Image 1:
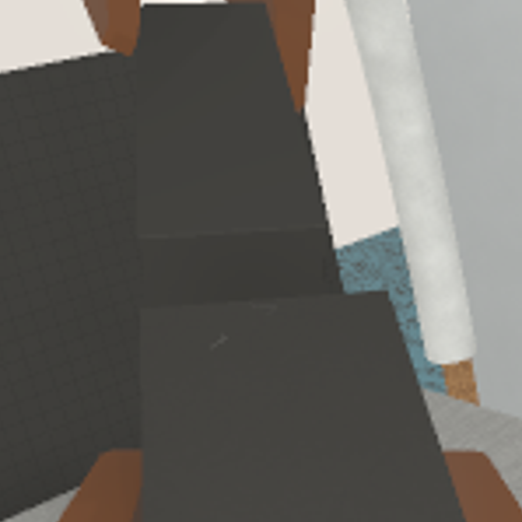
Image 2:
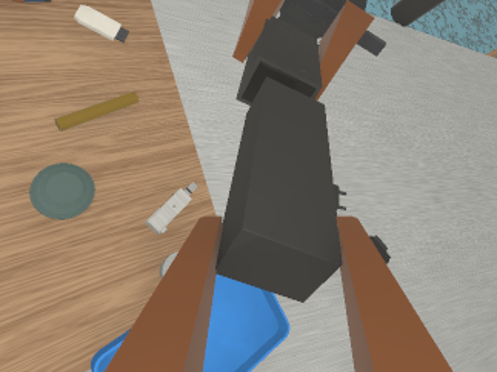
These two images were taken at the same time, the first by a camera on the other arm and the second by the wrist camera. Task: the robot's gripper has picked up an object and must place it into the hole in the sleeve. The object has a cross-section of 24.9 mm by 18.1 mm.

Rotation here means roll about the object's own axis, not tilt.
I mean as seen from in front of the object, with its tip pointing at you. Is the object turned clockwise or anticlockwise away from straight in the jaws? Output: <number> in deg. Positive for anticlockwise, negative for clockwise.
27
